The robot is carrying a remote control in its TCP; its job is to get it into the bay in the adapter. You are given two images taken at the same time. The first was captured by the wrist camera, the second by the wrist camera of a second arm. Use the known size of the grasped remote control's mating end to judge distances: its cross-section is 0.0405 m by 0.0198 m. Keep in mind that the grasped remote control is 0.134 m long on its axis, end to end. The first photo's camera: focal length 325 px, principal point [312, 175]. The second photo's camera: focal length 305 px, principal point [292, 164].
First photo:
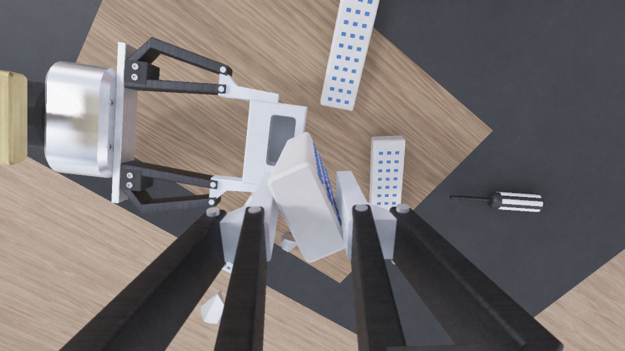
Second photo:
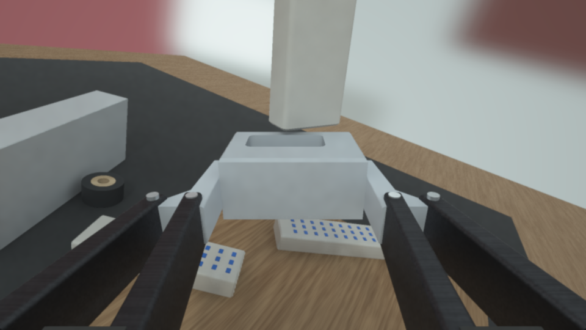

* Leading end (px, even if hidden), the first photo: [307, 158]
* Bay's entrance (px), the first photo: [280, 141]
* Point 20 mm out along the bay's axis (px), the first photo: [279, 142]
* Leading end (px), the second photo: [304, 124]
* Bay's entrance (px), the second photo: [285, 140]
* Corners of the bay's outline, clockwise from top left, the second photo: [249, 134], [322, 134], [326, 146], [244, 146]
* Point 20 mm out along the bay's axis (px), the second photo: [285, 102]
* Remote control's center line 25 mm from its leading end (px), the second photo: [308, 81]
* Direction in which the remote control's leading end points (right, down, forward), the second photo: [-0.08, 0.91, 0.40]
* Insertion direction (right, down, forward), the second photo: [0.00, 0.93, 0.38]
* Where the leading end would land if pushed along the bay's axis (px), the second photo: [304, 128]
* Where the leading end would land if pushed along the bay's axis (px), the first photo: [307, 158]
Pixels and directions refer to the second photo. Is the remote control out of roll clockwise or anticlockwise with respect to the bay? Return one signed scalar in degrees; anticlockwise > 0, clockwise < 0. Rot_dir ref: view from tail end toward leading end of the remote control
32
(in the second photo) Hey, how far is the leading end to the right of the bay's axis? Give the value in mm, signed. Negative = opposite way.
10.7
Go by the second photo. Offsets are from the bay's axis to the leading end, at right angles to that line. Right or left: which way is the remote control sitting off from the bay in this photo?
right
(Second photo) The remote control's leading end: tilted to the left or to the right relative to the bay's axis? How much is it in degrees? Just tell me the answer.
4° left
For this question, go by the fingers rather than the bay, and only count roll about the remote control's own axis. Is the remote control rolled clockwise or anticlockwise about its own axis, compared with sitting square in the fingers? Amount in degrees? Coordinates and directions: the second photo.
24° anticlockwise
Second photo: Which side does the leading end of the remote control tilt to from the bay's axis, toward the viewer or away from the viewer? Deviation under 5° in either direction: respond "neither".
neither
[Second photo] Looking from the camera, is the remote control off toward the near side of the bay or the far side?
Far side
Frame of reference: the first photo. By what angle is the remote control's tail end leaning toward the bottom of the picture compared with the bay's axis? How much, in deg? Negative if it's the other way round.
4
